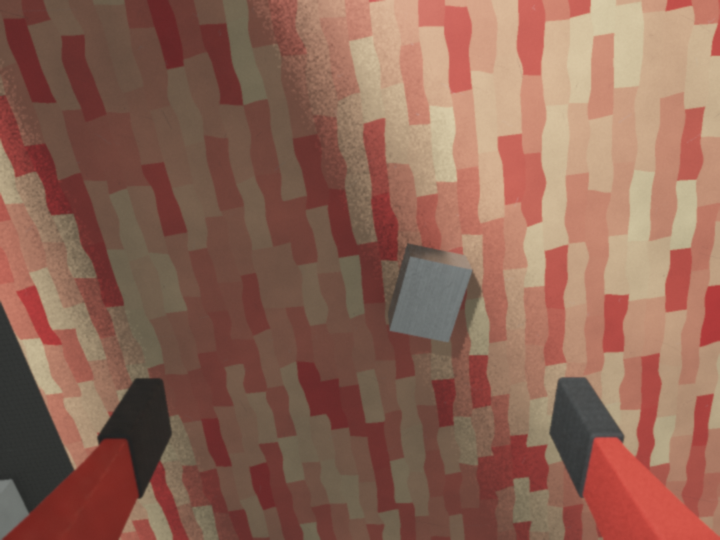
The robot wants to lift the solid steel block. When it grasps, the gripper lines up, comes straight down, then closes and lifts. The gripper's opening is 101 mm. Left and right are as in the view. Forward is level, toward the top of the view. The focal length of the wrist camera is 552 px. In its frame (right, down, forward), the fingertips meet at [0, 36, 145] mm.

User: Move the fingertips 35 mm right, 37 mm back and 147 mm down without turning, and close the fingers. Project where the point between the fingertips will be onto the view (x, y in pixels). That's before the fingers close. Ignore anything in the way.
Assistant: [425, 292]

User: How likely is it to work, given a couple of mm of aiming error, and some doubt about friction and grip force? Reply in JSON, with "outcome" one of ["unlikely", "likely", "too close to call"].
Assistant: {"outcome": "likely"}
